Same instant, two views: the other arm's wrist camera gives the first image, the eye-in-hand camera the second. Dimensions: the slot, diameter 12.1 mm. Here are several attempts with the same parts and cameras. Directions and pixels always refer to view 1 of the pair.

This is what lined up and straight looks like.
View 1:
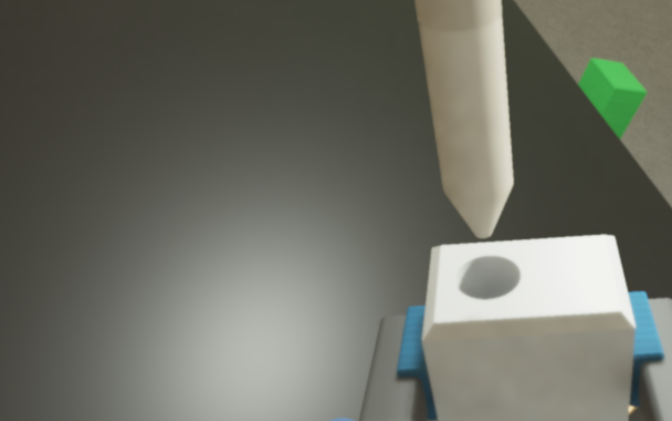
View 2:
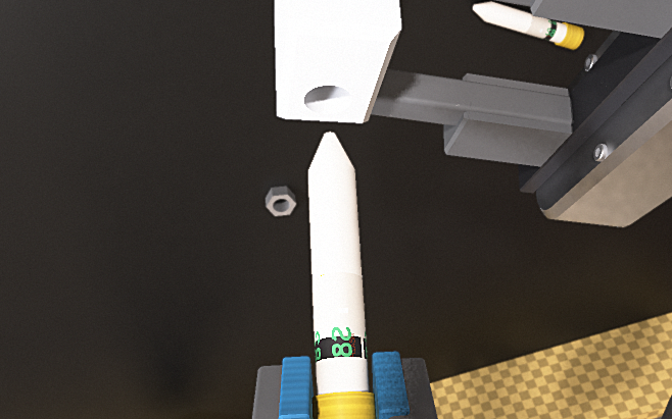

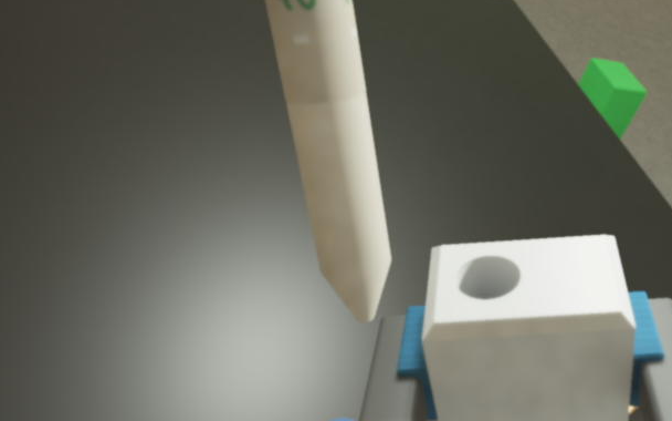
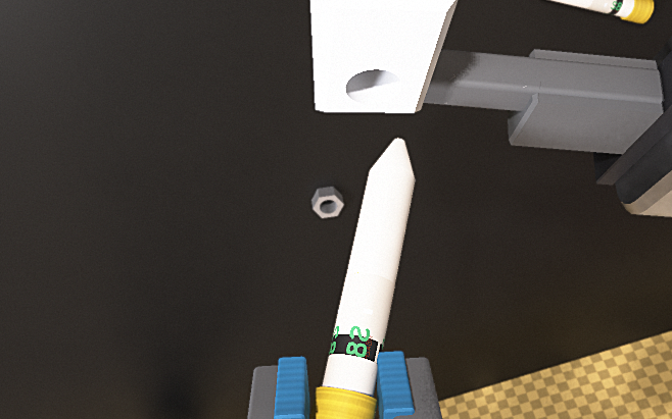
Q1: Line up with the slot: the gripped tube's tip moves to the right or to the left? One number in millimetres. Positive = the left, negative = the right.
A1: -22.2

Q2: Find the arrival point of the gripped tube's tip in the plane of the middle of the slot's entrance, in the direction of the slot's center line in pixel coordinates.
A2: (366, 320)

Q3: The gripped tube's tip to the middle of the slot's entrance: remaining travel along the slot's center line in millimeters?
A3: 0.5 mm

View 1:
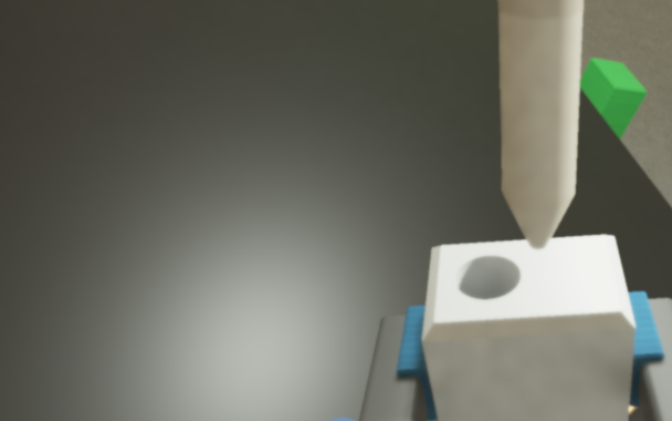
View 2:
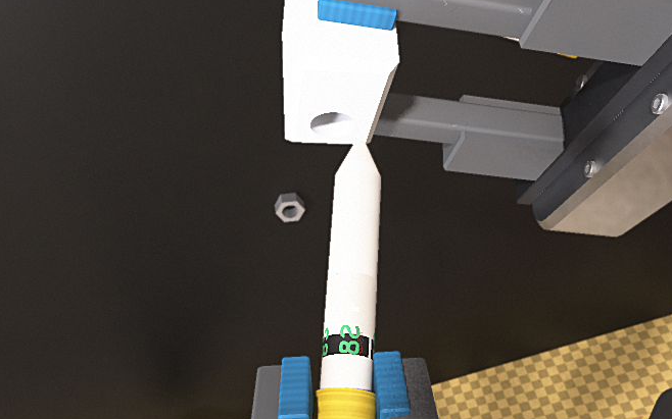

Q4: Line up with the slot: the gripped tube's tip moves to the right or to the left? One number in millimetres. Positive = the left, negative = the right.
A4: 9.0

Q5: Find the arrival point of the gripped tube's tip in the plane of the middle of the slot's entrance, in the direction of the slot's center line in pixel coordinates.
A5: (540, 294)

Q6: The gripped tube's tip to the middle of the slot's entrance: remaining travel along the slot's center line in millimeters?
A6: 11.1 mm

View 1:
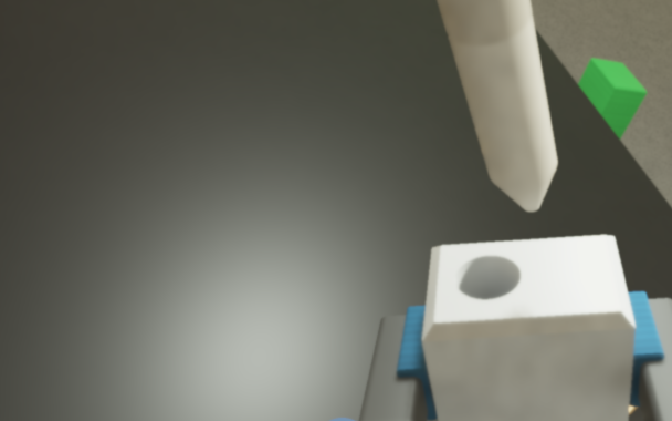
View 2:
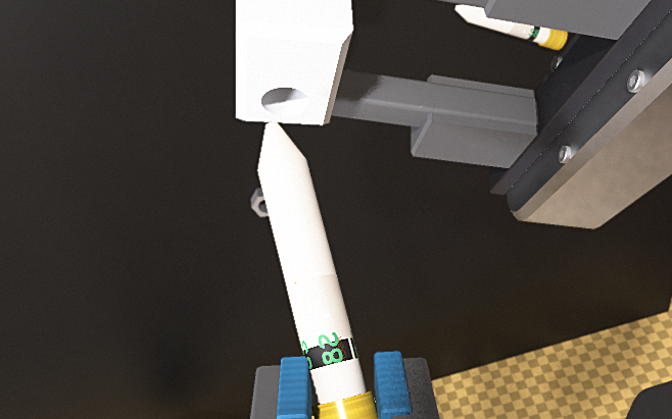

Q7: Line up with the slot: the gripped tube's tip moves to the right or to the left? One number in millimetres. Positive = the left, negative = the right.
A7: 8.8

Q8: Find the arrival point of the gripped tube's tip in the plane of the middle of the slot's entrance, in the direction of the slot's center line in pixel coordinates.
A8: (534, 259)

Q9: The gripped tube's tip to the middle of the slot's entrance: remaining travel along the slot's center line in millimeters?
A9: 12.4 mm
